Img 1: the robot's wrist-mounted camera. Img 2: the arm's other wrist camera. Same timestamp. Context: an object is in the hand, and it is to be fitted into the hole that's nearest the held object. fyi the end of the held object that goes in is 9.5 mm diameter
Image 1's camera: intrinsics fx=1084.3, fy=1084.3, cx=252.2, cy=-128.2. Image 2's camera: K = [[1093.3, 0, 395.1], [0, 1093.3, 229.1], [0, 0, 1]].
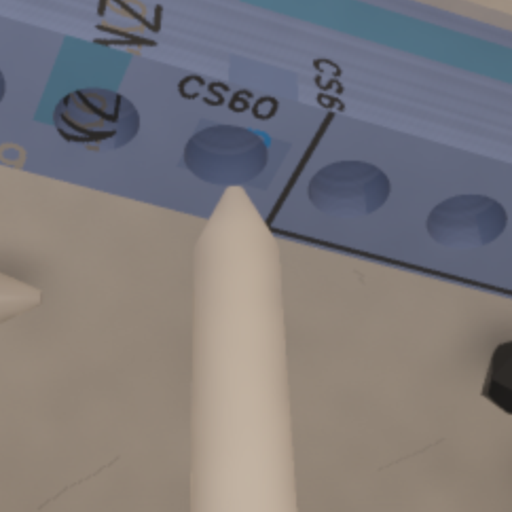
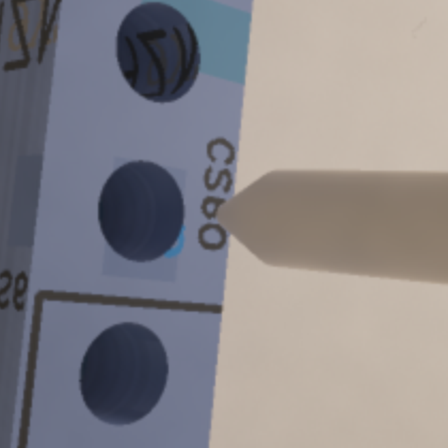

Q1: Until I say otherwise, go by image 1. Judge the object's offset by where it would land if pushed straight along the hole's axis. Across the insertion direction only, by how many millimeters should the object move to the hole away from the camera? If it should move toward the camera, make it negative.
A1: +3.6 mm
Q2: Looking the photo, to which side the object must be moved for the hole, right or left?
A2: Left
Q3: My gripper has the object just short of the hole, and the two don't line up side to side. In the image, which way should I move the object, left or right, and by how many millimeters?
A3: Left, 1.2 mm
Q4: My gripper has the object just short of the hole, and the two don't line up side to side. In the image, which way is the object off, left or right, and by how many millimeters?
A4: Right, 1.2 mm
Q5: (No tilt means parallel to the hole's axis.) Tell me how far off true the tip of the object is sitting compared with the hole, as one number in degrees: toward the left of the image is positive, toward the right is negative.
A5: 2°
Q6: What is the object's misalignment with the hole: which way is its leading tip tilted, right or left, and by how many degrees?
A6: Left, 2 degrees
